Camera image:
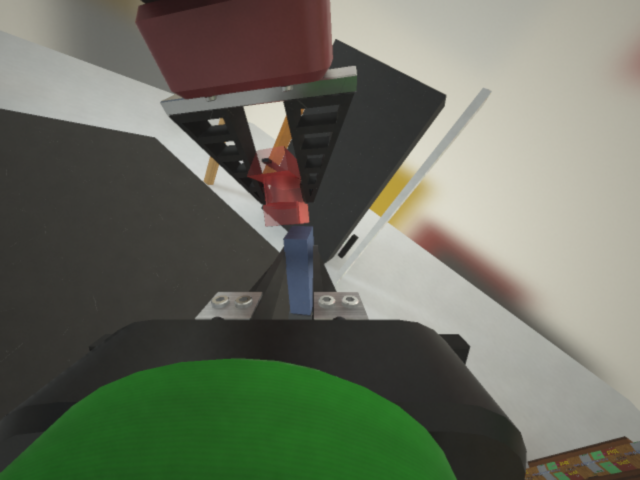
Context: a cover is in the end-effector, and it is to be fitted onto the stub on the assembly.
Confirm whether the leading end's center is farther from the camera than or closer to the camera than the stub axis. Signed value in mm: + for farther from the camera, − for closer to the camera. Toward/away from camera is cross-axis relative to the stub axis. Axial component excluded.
-2.1

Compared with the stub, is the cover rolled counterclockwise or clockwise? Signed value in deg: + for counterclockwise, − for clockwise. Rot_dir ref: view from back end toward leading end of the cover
0

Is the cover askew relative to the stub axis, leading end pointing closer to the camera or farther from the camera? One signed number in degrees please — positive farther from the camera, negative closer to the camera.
-20

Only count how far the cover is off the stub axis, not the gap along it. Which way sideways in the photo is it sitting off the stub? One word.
left

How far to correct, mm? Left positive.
-6.3 mm

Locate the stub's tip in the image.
(298, 232)

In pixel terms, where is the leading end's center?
(289, 224)

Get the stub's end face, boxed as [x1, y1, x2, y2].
[283, 225, 312, 239]

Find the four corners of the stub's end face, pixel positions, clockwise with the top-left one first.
(292, 225), (312, 226), (307, 239), (283, 238)

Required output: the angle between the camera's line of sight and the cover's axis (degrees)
90 degrees

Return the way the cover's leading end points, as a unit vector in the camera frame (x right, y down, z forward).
[0.09, 0.99, 0.11]

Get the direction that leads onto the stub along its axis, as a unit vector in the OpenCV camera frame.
[0.03, 0.90, 0.44]

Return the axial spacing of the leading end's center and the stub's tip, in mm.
7.0 mm
